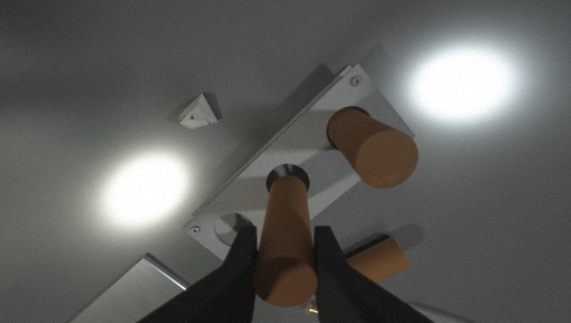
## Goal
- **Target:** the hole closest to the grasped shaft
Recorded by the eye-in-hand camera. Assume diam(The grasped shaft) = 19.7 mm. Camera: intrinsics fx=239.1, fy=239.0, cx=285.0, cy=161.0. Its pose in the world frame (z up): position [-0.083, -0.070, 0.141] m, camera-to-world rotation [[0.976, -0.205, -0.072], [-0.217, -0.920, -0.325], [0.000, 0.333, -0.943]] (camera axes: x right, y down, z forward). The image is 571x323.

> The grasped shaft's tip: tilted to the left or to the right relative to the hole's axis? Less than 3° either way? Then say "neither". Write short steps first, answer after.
Tip at [288, 192]
50 mm back along its center line: [285, 258]
If it were straight, that would be at [289, 258]
The difference has a component of 4.1 px to the left
At about 2.91 px/mm, that's 4.1 / 2.91 = 1.4 mm
Its rear end leans asin(1.4 / 50) = 2° that way, so its tip points to the right
Final answer: neither

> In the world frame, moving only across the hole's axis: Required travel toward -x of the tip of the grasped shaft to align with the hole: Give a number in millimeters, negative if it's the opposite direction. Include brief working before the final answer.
Move to the right ≈ -0.1 mm, along [0.98, -0.19, 0.00]
Move away from the viewer ≈ -4.5 mm, along [-0.19, -0.98, 0.00]
x: -0.1 × 0.98 + -4.5 × -0.19 = 0.8 mm
Final answer: -0.8

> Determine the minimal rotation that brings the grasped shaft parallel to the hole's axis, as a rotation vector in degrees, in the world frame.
[0, 2, 0]

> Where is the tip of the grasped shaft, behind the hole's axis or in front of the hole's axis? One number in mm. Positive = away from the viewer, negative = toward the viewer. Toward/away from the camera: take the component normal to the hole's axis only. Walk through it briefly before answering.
Tip at [288, 192], hole at [287, 184]
Gap along the axis ≈ 0.4 mm
Pushed straight in, it lands at [288, 191]
Its miss has a component of 7.6 px away from the viewer
Scale that way ≈ 1.68 px/mm
Offset = 7.6 / 1.68 = 4.5 mm
Final answer: 4.5

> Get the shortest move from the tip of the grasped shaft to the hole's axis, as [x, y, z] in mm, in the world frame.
[0.8, 4.5, 0.0]

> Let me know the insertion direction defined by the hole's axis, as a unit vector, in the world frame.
[0.00, 0.00, -1.00]
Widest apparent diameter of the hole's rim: 44 px
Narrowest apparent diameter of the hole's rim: 40 px
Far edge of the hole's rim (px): [288, 203]
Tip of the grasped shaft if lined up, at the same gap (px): [287, 184]
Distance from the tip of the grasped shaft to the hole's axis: 4.5 mm
